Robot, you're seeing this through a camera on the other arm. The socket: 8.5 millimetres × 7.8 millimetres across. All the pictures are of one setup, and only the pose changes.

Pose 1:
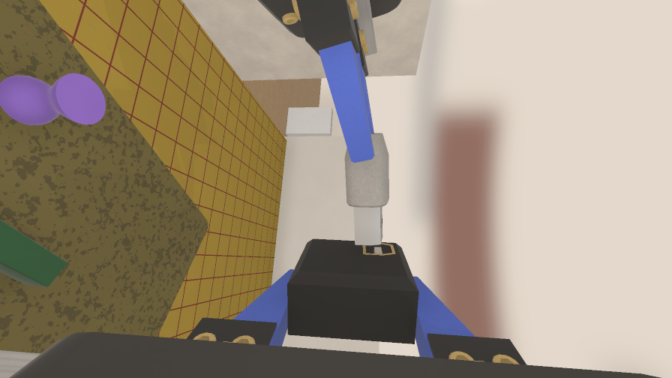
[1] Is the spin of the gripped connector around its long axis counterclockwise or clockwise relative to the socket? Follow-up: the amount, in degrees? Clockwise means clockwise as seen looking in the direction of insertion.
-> clockwise, 10°

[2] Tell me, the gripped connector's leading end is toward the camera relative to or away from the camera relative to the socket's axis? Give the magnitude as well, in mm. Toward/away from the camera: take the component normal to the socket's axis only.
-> toward, 2.6 mm

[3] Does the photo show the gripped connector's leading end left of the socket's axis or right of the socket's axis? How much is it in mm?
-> left, 2.8 mm

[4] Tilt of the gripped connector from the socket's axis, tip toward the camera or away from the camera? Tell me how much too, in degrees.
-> away, 2°

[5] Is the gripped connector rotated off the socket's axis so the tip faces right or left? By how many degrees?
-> right, 4°

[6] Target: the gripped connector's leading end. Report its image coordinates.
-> (369, 240)

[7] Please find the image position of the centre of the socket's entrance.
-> (378, 248)

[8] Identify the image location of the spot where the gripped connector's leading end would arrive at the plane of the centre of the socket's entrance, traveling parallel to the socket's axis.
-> (369, 251)

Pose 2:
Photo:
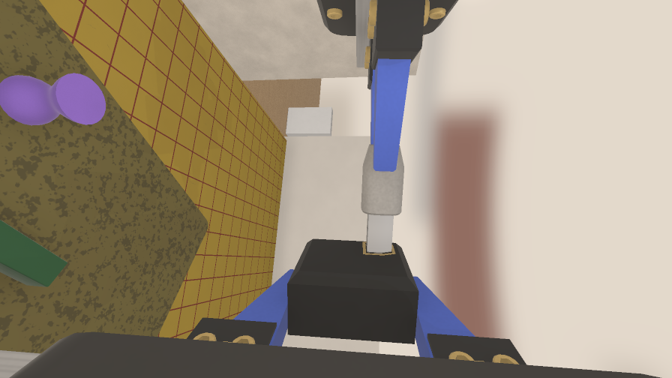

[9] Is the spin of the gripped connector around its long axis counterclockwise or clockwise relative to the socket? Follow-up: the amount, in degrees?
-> 0°

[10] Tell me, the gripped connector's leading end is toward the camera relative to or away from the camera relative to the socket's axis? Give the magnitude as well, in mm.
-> 0.0 mm

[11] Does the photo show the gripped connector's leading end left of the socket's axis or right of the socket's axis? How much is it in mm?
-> 0.0 mm

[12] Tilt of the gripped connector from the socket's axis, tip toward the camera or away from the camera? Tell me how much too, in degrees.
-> 0°

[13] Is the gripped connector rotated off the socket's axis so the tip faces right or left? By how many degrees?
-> 0°

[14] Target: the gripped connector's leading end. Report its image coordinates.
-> (378, 248)

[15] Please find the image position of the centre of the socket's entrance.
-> (378, 248)

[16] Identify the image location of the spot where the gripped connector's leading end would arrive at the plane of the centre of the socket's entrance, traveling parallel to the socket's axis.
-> (378, 248)
